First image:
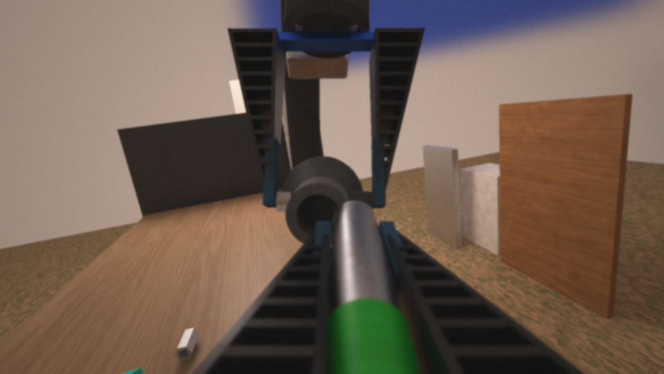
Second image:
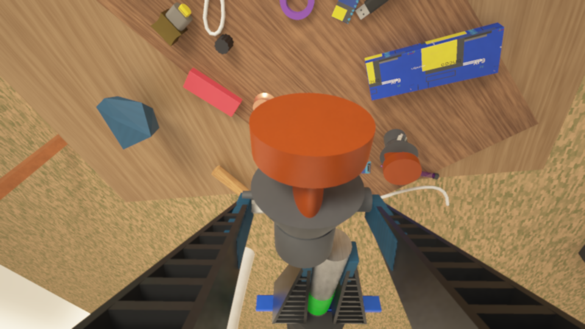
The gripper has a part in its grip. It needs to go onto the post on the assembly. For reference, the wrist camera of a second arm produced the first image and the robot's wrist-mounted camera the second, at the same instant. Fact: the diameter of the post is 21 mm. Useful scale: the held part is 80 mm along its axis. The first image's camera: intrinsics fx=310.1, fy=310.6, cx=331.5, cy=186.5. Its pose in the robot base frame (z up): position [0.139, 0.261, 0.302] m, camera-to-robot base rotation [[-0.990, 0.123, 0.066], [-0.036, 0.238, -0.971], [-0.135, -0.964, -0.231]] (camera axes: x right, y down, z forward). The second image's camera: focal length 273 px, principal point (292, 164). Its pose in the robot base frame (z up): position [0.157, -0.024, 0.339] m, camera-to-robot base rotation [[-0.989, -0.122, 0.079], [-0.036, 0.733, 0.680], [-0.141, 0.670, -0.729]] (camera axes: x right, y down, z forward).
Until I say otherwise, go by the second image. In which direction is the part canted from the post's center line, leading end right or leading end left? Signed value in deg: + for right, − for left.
3

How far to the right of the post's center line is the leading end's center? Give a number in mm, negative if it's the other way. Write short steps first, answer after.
Leading end at (303, 242), post at (333, 243)
Gap along the axis ≈ 3.4 mm
Pushed straight on, it lands at (303, 244)
Its miss has a component of 29.8 px left
Scale that way ≈ 1.74 px/mm
Offset = 29.8 / 1.74 = 17.1 mm
So: -17.1

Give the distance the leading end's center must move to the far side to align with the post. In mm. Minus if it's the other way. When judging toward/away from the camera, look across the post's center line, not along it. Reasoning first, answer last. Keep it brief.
The second image: leading end at (303, 242), post at (333, 243)
The first image: leading end at (318, 215), post at (354, 220)
Let g be the gap along the axis, d the offset away from the second image's camera, and s the offset to the right in the second image
s ≈ -17.1 mm
In the second image it looks -4.6 mm out along the axis: 0.47 g + 0.88 d + 0.1 s = -4.6
In the first image it looks 4.1 mm out along the axis: 0.42 g - 0.9 d + 0.11 s = 4.1
Solving: g = 3.4 mm, d = -5.1 mm
So: 5.1

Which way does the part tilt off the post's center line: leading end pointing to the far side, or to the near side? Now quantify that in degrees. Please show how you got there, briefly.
Leading end at (303, 242)
50 mm back along its center line: (307, 176)
If it were straight, that would be at (309, 188)
The difference has a component of 12.9 px to the far side
At about 1.75 px/mm, that's 12.9 / 1.75 = 7.4 mm
Its tail end leans asin(7.4 / 50) = 9° that way, so its leading end points to the near side
So: 9 degrees to the near side
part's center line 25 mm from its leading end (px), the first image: (320, 204)
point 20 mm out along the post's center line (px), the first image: (352, 205)
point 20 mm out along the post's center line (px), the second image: (338, 226)
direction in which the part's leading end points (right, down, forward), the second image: [-0.02, 0.78, 0.62]
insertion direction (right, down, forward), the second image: [-0.02, 0.67, 0.74]
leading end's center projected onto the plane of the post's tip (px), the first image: (317, 218)
